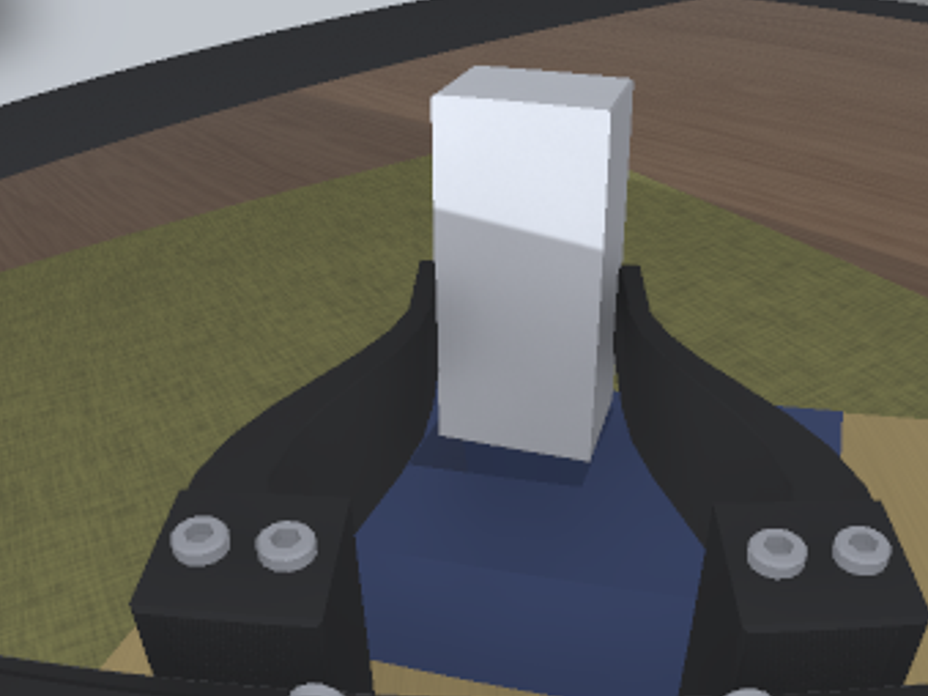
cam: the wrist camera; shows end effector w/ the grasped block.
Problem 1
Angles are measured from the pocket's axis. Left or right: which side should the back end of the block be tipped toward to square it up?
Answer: Left
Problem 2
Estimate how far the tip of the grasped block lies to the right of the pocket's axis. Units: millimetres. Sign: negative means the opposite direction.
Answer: +2.7
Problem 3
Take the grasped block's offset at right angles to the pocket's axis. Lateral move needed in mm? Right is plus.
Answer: -2.7 mm
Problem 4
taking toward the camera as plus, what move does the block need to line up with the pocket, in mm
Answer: -2.4 mm
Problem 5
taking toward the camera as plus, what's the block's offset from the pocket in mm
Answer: +2.4 mm
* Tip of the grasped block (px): x=528, y=418
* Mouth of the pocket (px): x=514, y=435
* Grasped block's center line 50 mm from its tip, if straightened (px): x=505, y=135
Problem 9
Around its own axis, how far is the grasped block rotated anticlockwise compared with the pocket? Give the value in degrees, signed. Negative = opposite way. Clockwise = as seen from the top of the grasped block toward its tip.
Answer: +2
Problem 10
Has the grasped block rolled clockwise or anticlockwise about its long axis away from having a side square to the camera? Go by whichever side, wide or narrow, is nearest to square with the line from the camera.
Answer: Clockwise
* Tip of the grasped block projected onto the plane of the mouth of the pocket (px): x=530, y=442
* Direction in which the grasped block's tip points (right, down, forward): [-0.02, 0.88, 0.47]
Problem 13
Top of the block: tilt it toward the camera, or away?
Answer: Away
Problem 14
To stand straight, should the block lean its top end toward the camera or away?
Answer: away
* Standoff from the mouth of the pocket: 4.9 mm
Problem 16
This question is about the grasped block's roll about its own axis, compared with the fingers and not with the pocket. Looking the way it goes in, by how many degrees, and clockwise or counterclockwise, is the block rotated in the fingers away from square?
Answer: It's rotated 15° clockwise away from square.
